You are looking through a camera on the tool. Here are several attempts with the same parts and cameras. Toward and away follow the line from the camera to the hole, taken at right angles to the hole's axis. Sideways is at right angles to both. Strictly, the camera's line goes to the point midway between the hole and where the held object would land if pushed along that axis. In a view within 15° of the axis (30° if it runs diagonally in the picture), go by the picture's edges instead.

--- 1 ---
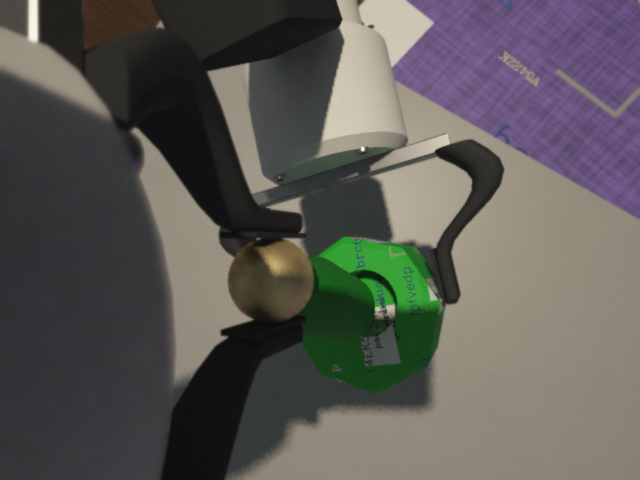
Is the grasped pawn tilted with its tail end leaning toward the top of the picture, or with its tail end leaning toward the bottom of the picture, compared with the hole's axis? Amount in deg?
up, 15°
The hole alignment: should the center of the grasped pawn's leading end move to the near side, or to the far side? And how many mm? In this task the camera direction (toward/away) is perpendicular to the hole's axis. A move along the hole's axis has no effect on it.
near side, 3.0 mm
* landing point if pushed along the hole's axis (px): [355, 302]

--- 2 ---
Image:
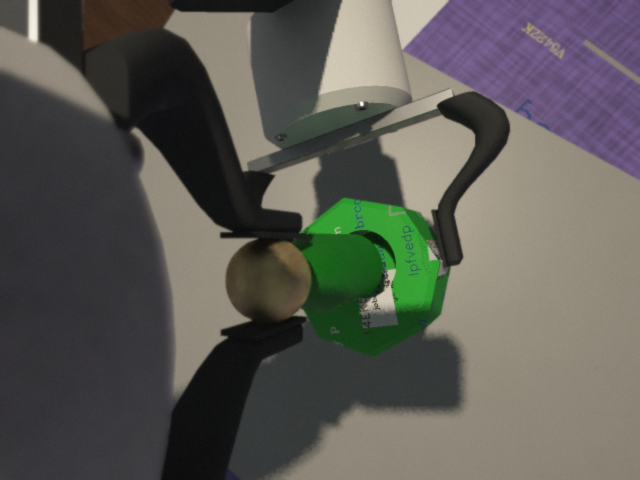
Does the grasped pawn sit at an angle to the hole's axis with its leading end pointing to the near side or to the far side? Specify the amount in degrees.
0°
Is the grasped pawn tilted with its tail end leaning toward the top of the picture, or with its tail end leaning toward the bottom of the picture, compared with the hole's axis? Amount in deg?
0°
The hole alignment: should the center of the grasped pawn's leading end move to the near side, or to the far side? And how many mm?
near side, 0.7 mm
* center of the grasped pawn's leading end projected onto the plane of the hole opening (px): [361, 264]

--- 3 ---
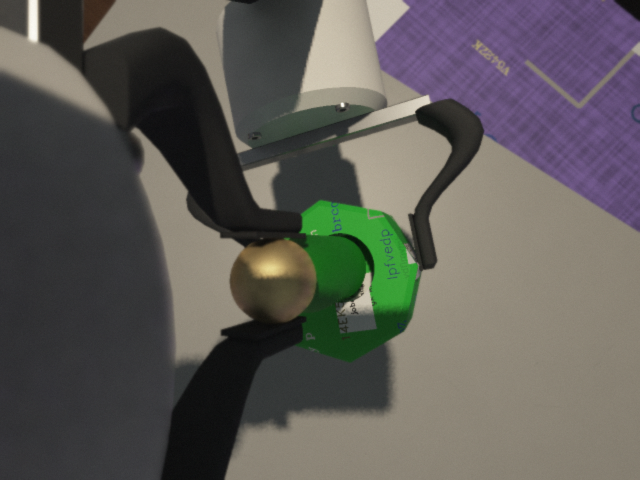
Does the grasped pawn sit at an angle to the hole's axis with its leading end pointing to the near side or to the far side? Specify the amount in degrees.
0°
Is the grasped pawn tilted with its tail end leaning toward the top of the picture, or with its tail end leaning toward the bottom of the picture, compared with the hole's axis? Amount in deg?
0°
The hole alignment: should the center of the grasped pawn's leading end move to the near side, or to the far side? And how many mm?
near side, 1.0 mm
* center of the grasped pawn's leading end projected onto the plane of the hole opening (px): [337, 267]

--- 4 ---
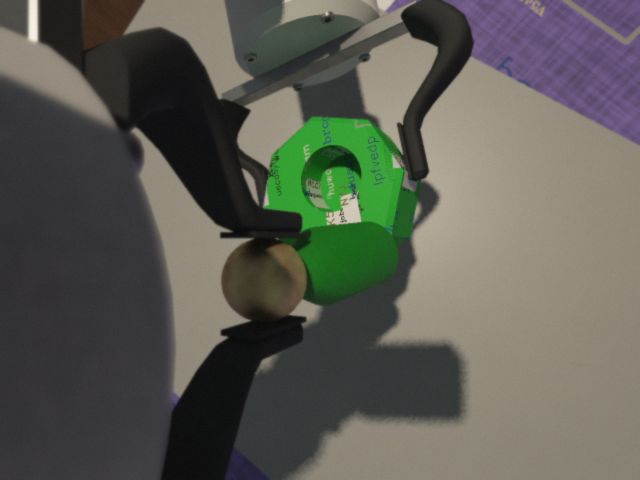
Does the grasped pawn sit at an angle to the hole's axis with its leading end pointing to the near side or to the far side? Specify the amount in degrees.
near side, 8°
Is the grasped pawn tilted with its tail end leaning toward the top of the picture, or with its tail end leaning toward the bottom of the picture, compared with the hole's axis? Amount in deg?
down, 7°
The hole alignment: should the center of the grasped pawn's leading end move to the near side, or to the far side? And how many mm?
far side, 21.0 mm
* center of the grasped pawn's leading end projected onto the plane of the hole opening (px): [373, 253]

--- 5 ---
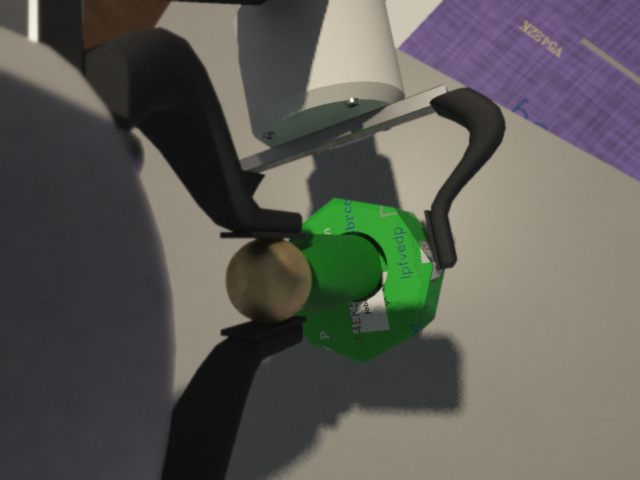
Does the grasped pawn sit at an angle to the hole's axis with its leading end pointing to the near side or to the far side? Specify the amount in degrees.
0°
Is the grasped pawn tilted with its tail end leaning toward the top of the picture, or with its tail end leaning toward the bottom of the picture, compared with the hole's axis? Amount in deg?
0°
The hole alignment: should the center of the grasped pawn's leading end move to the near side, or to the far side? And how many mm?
0.0 mm
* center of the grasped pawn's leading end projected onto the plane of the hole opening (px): [353, 266]

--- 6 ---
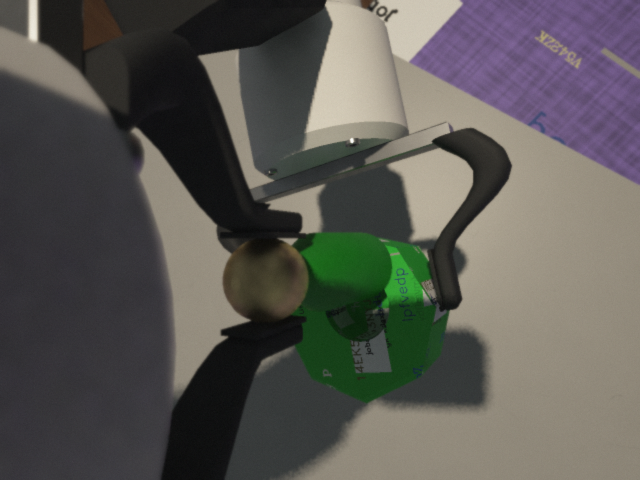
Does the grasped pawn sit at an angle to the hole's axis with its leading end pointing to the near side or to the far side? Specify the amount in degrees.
near side, 3°
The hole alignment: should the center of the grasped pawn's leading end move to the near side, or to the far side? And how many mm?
far side, 6.9 mm
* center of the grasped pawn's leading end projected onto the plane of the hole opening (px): [362, 264]

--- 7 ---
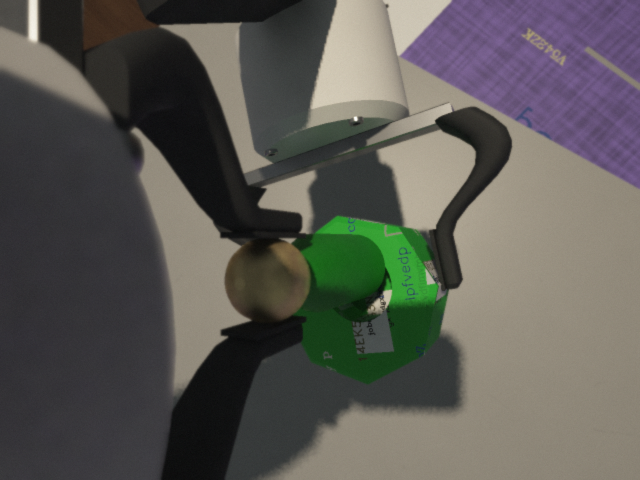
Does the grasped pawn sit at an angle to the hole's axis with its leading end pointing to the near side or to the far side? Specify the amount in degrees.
near side, 2°
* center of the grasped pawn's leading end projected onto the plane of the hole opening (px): [355, 266]

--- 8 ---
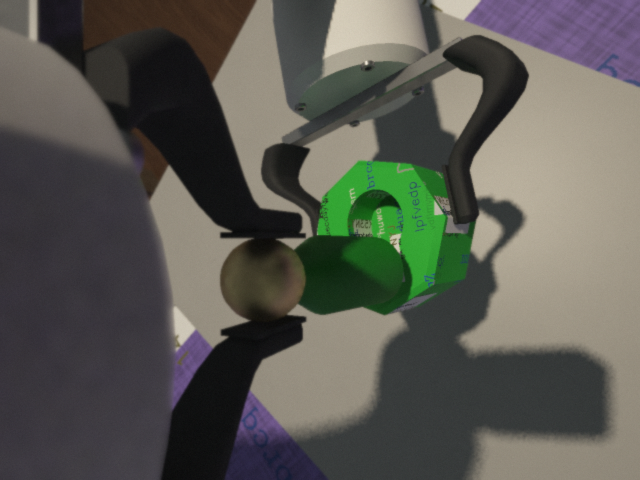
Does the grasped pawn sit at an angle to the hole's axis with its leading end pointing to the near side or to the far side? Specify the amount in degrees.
far side, 3°
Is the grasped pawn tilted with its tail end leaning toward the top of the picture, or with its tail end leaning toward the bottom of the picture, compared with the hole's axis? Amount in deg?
up, 1°
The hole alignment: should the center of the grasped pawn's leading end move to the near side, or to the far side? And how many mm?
far side, 7.6 mm
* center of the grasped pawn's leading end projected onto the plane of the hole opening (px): [392, 268]
